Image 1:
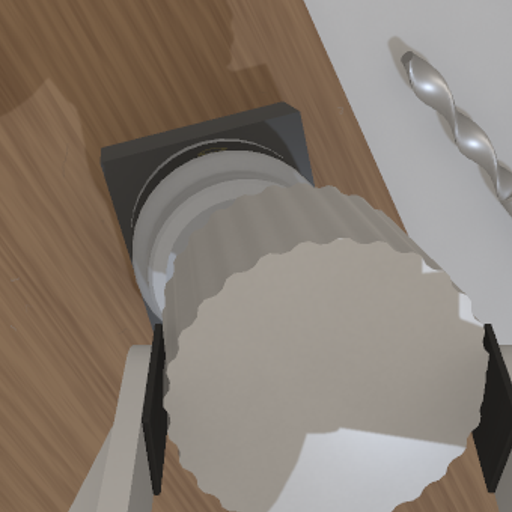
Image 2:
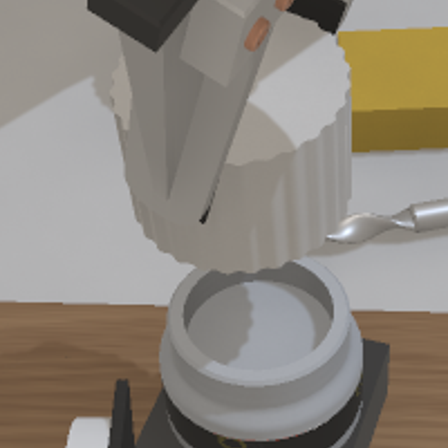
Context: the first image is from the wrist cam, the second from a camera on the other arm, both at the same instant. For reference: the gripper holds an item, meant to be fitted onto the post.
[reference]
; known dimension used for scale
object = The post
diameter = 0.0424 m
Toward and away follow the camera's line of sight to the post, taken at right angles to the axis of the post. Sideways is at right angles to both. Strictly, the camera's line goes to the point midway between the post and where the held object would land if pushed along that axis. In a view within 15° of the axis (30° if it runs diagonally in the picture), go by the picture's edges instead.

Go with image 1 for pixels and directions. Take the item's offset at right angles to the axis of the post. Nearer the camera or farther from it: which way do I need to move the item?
Farther from it.

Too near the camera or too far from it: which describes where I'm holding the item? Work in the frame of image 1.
Too near the camera.

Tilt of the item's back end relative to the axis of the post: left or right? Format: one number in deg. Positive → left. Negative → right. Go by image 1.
3

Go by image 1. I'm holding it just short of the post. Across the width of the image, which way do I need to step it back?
To the left.
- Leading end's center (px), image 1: x=294, y=311
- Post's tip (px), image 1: x=245, y=274
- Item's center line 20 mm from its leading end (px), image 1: x=316, y=362
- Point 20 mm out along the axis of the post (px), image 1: x=261, y=308
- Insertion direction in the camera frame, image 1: [-0.19, -0.37, 0.91]
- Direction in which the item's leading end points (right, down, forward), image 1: [-0.14, -0.38, 0.92]
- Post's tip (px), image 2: x=258, y=311
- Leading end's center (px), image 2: x=242, y=189
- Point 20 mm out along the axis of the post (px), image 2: x=254, y=250
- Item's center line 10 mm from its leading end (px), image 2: x=238, y=156
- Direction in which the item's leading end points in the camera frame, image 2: [0.04, 0.60, 0.80]
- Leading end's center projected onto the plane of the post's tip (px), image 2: x=249, y=293
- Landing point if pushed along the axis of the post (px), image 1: x=261, y=254
